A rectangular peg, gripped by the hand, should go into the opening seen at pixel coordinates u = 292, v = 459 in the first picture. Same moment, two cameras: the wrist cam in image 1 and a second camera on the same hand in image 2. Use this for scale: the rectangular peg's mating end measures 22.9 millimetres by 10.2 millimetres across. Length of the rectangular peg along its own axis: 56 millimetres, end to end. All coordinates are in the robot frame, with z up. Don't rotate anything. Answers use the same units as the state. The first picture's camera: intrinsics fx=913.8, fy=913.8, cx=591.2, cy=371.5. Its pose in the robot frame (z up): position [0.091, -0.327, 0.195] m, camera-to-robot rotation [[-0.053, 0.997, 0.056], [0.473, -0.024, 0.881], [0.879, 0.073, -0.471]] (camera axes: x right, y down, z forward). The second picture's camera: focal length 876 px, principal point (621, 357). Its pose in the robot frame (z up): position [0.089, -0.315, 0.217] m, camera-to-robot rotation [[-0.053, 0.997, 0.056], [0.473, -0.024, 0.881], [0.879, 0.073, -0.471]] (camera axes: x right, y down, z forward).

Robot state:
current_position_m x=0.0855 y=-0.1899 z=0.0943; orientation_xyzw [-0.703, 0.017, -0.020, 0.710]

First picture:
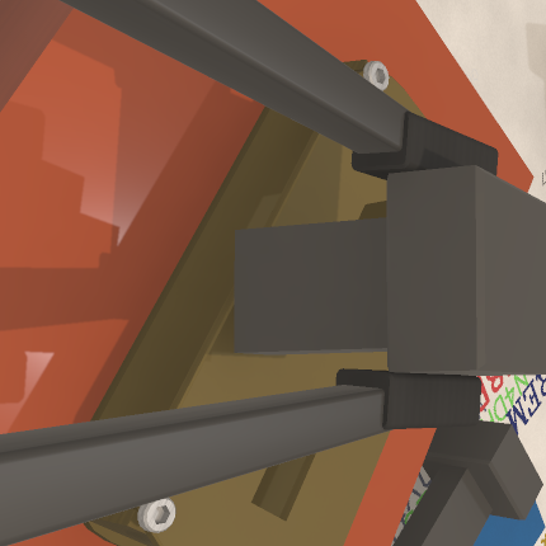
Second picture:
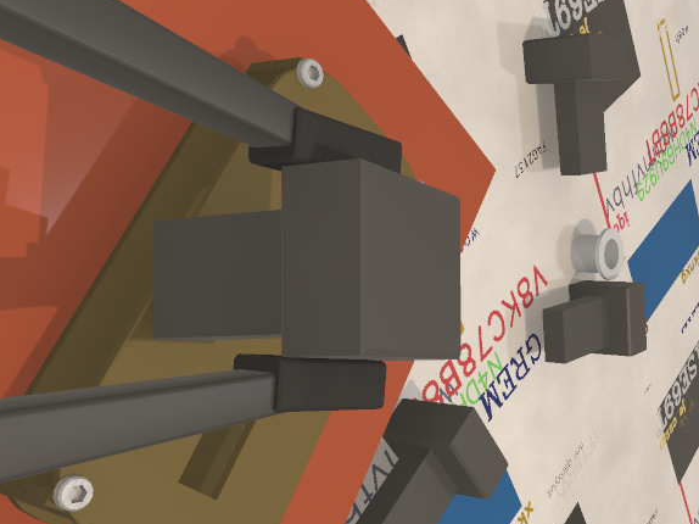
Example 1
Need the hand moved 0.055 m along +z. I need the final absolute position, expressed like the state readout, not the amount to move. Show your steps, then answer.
Now at x=0.0855 y=-0.1899 z=0.0943
Move by x=0.0000 y=0.0000 z=0.0550
x: 0.0855 + 0.0000 = 0.0855
y: -0.1899 + 0.0000 = -0.1899
z: 0.0943 + 0.0550 = 0.1493
Answer: x=0.0855 y=-0.1899 z=0.1493
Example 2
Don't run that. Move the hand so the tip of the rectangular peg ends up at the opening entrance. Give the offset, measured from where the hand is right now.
x=0.0339 y=0.0148 z=-0.0035
